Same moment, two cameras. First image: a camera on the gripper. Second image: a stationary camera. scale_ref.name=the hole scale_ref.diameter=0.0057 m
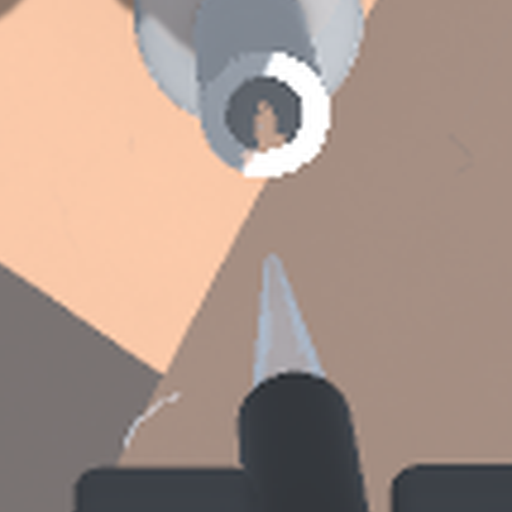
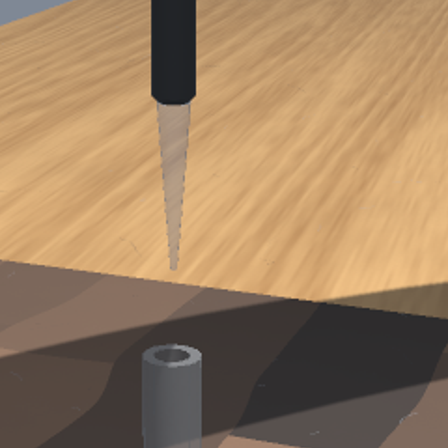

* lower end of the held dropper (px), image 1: [272, 263]
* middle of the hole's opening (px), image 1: [264, 114]
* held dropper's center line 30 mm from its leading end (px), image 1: [297, 444]
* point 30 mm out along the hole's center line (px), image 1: [285, 235]
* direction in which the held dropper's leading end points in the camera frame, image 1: [0.01, -0.27, 0.96]
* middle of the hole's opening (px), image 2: [172, 355]
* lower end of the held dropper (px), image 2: [173, 269]
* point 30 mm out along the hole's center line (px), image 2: [170, 170]
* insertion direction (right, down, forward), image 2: [0.01, 0.99, 0.15]
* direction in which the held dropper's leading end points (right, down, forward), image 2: [0.01, 0.98, 0.19]
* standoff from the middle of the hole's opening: 16 mm
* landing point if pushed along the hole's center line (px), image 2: [174, 370]
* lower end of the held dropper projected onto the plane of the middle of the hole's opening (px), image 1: [262, 196]
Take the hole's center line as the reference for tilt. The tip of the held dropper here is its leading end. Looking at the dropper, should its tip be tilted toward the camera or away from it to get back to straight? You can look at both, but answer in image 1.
away
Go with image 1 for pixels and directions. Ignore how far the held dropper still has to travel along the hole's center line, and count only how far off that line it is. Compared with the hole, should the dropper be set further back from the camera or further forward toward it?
Further forward
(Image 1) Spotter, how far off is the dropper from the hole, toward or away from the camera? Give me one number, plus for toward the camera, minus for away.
-6 mm
